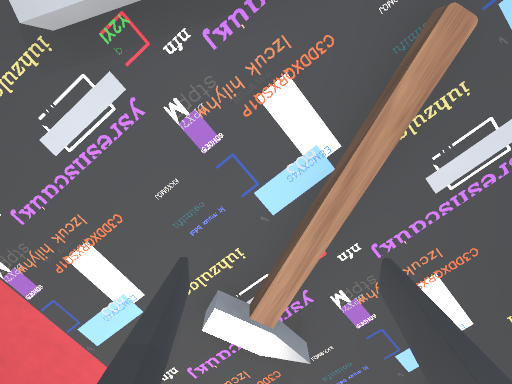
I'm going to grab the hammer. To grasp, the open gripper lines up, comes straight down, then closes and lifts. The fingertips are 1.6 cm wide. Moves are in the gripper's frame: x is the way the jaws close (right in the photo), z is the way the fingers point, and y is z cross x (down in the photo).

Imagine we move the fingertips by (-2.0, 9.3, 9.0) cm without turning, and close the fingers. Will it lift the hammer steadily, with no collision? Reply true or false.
true
